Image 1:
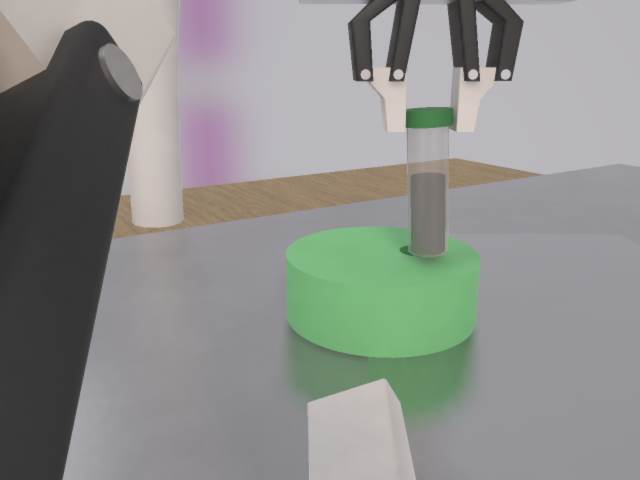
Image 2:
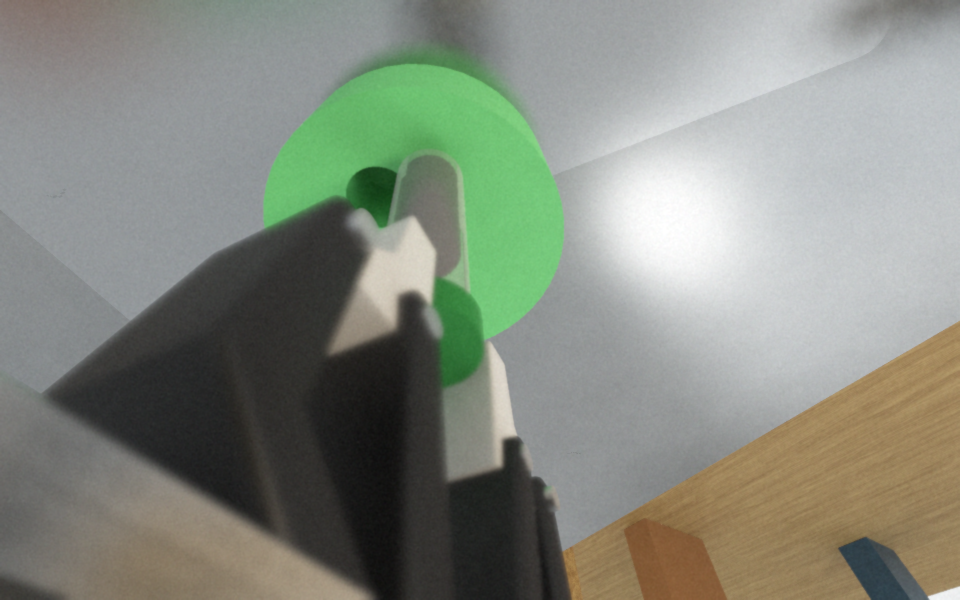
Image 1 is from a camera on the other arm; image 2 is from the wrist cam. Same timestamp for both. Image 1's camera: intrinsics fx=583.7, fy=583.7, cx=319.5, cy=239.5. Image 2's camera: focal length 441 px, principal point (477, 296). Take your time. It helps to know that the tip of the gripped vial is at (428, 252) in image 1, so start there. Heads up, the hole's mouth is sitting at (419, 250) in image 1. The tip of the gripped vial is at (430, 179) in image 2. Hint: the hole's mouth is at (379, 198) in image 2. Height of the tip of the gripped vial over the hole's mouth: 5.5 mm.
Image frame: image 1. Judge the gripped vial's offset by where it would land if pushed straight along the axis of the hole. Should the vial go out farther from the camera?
Yes

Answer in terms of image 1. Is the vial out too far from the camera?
No

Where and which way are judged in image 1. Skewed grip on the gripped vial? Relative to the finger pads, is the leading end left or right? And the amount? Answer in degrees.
Right, 3.3°

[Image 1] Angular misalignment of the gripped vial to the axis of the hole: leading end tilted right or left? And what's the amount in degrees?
Right, 3.3°

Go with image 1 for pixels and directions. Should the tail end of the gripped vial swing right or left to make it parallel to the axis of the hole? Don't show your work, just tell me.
Right

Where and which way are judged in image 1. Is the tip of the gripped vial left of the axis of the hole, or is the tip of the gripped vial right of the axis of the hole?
Right

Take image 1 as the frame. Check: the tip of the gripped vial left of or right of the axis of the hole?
Right
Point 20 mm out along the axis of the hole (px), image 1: (421, 215)
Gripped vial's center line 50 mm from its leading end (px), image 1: (427, 157)
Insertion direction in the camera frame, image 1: [0.00, 0.96, 0.29]
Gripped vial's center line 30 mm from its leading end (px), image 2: (427, 229)
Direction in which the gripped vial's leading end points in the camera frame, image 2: [-0.05, -0.64, 0.76]
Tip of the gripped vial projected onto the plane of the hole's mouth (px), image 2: (431, 172)
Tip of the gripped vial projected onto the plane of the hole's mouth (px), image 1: (427, 262)
